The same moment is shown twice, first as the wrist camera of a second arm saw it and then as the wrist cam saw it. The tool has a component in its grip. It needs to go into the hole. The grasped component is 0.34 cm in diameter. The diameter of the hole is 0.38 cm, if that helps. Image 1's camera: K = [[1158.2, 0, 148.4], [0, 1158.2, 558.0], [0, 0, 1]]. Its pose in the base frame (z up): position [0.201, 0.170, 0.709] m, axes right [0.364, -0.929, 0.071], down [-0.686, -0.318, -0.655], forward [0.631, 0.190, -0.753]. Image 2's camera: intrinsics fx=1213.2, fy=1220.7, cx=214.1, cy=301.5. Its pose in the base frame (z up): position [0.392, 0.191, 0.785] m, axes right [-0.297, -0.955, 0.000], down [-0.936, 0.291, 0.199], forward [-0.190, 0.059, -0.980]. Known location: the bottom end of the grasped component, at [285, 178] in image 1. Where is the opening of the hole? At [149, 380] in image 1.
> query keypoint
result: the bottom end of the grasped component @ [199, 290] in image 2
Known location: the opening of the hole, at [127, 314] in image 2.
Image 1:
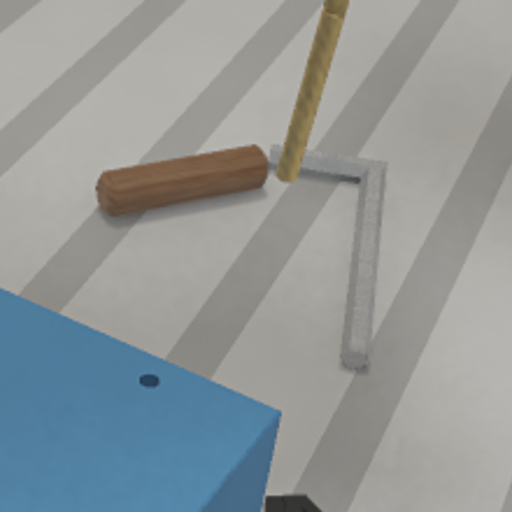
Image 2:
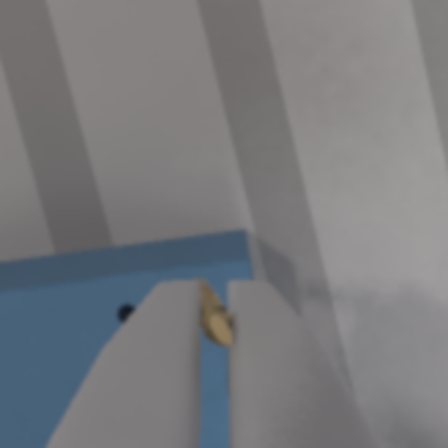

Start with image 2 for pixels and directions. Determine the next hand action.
Swing the component's tail end 3° left and 7° down in the image, pivoting on its leading end. Shift the component 13.3 mm left and 12.2 mm down in the image. Then push it straight in.
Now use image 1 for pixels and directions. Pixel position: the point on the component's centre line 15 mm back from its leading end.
[313, 83]
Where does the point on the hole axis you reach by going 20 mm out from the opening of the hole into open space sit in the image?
[158, 287]
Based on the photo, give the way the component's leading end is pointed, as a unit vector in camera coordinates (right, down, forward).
[-0.18, 0.69, 0.70]
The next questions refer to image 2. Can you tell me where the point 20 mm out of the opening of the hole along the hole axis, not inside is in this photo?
[118, 340]
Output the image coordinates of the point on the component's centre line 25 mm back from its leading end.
[206, 304]
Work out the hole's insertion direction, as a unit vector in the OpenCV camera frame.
[0.00, -0.20, 0.98]
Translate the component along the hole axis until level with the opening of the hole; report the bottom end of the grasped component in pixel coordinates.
[201, 246]
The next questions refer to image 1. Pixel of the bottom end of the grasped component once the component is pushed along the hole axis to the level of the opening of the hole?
[249, 381]
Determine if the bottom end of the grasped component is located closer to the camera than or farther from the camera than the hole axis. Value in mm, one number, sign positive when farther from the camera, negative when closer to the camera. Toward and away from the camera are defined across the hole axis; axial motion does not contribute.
3.3
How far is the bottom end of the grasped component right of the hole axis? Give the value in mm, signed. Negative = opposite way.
17.8
